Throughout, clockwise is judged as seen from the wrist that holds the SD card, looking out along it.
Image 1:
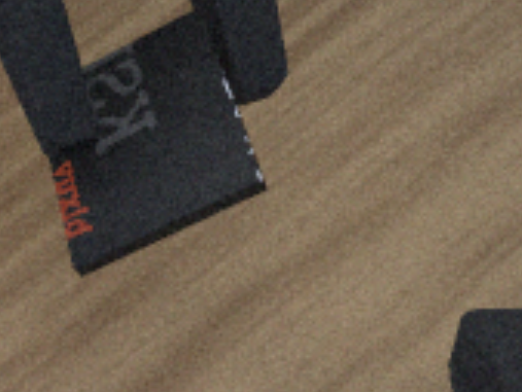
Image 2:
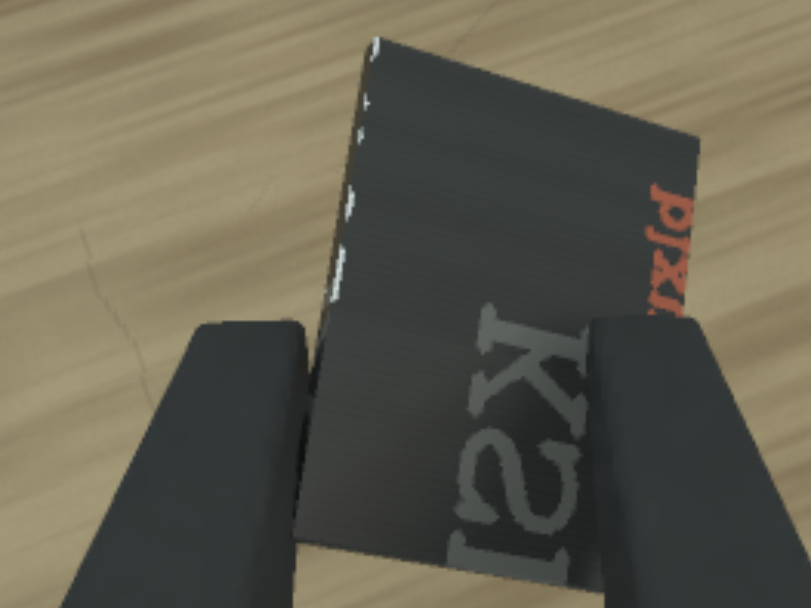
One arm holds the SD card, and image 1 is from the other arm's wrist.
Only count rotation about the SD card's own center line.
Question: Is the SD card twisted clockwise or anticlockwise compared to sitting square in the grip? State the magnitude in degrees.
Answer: 22.7° clockwise
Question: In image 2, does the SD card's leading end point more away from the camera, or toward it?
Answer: away
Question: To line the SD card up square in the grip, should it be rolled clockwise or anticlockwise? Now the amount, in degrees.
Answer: 22.7° anticlockwise
